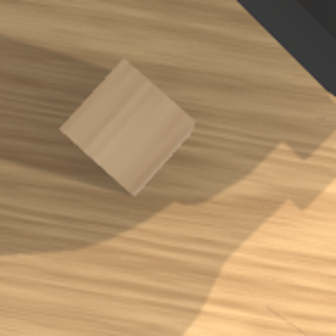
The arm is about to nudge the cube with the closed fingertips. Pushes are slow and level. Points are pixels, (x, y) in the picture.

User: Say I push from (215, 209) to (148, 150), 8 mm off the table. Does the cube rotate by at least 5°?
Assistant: No.
